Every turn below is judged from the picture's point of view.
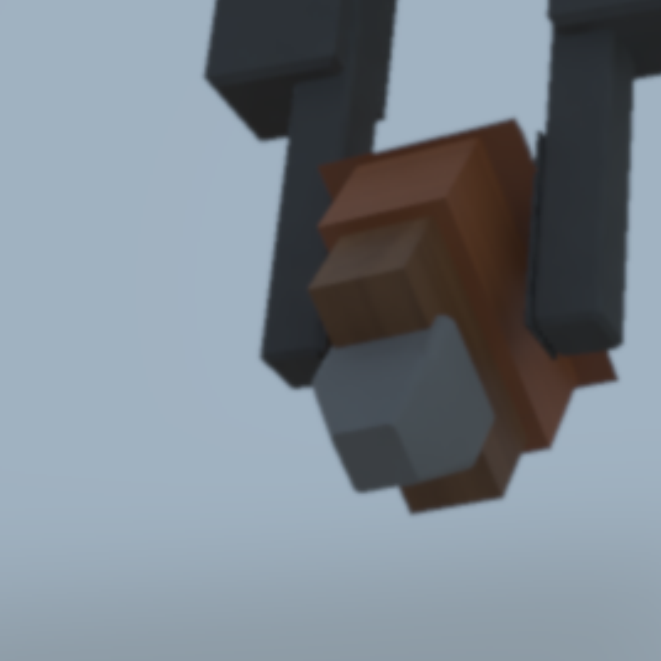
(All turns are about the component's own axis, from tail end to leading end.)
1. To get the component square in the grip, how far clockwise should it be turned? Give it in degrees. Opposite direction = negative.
+4
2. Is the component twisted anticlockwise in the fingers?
Yes
